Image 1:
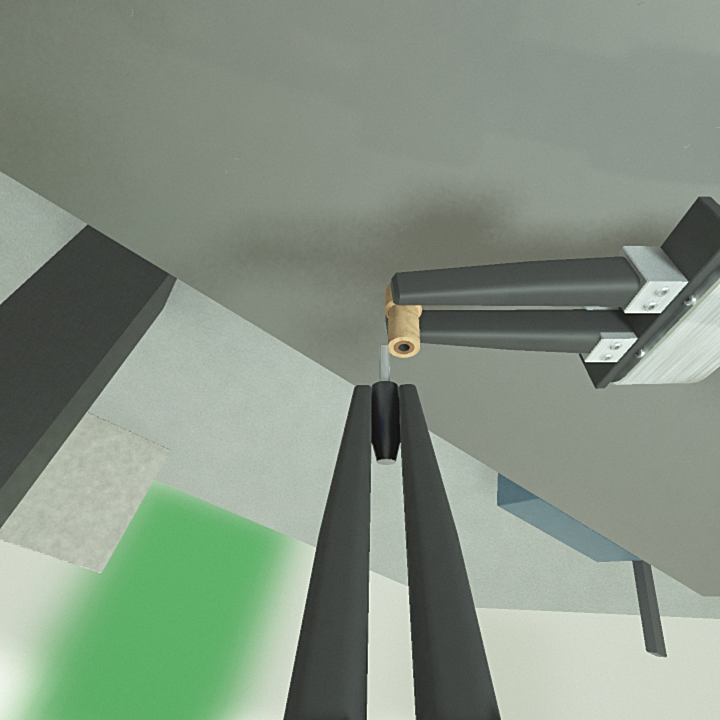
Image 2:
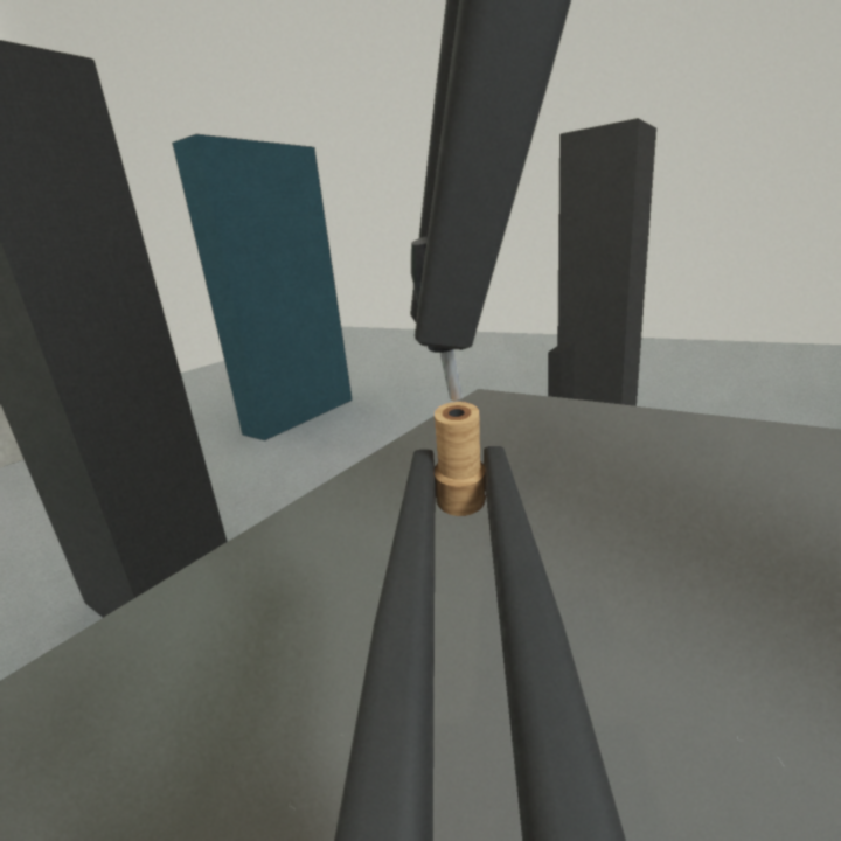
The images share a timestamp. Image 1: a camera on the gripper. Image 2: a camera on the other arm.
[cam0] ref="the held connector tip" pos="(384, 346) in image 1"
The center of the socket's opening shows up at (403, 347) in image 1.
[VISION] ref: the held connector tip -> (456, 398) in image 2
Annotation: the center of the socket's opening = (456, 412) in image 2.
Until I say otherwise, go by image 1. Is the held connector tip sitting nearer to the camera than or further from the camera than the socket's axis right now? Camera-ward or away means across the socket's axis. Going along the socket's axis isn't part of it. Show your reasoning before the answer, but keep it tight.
Image 1: tip at (384, 346), socket at (403, 347)
Image 2: tip at (456, 398), socket at (456, 412)
Let g be the gap along the axis, d the offset away from image 1's camera, and s the offset to the right in image 1
s ≈ -7.8 mm
In image 1 it looks -0.7 mm out along the axis: 0.76 g + 0.64 d + 0.02 s = -0.7
In image 2 it looks 0.1 mm across the axis (right is positive): -0.99 d + 0.13 s = 0.1
Solving: g = 0.2 mm, d = -1.1 mm
So: nearer

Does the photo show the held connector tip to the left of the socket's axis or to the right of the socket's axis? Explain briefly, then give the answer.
Tip at (384, 346), socket at (403, 347)
Gap along the axis ≈ 0.3 mm
Pushed straight in, it lands at (384, 345)
Its miss has a component of 19.8 px to the left
Scale that way ≈ 2.54 px/mm
Offset = 19.8 / 2.54 = 7.8 mm
So: left

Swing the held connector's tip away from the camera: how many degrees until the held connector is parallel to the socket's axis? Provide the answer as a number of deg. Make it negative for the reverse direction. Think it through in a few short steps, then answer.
Tip at (384, 346)
30 mm back along its center line: (385, 417)
If it were straight, that would be at (382, 411)
The difference has a component of 6.0 px further from the camera
At about 1.47 px/mm, that's 6.0 / 1.47 = 4.1 mm
Its back end leans asin(4.1 / 30) = 8° that way, so its tip points nearer to the camera
So: 8

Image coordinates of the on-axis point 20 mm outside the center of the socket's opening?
(404, 389)

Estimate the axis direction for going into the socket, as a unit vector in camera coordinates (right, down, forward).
[0.05, -0.78, 0.62]

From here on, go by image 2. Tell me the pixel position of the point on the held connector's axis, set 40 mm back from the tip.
(429, 265)

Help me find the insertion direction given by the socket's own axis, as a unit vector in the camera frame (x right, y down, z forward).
[0.08, 0.85, 0.52]

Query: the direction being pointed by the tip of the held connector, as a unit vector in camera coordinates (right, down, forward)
[0.21, 0.81, 0.54]

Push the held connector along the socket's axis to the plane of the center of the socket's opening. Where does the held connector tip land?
(456, 399)
